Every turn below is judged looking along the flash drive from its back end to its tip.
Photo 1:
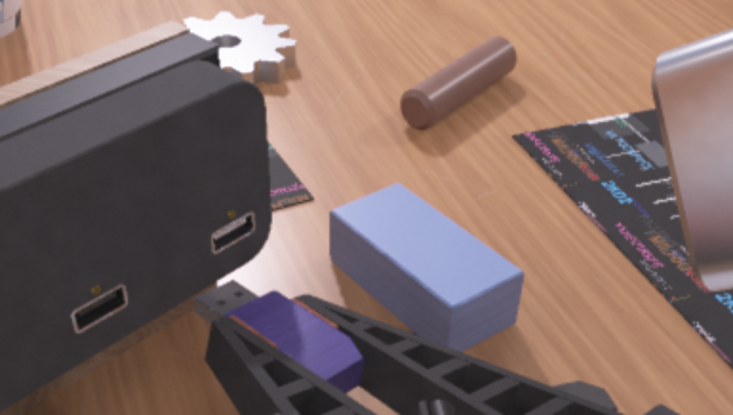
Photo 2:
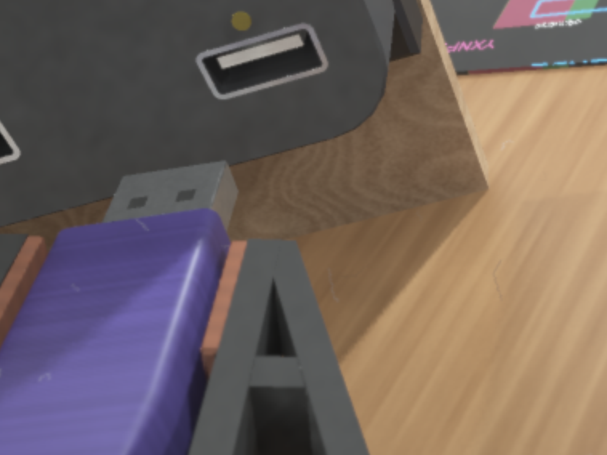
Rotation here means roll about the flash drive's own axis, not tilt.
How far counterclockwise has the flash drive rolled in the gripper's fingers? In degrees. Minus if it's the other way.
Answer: 11.8
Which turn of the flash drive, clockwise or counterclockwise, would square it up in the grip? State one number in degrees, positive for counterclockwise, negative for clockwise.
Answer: -11.8
